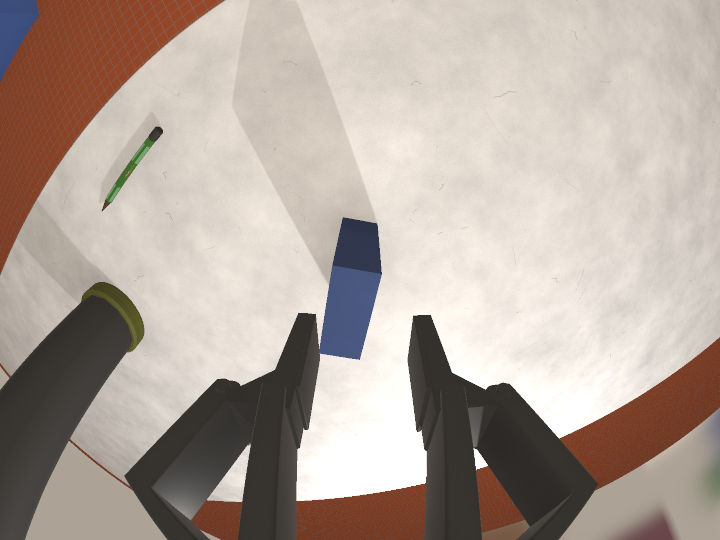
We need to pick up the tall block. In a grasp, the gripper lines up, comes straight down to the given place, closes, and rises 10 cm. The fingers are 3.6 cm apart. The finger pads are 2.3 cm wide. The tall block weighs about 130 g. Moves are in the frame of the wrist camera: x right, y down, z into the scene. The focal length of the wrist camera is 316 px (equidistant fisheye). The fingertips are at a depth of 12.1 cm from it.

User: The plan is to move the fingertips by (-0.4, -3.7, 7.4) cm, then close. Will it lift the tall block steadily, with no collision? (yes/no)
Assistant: yes

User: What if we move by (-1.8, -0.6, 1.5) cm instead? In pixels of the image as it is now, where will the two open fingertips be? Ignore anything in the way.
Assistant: (283, 316) and (364, 318)

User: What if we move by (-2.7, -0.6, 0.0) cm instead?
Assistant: (251, 320) and (340, 323)

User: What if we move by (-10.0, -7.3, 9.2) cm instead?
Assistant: (204, 207) and (247, 205)

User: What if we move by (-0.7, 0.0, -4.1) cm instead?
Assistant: (271, 368) and (406, 372)
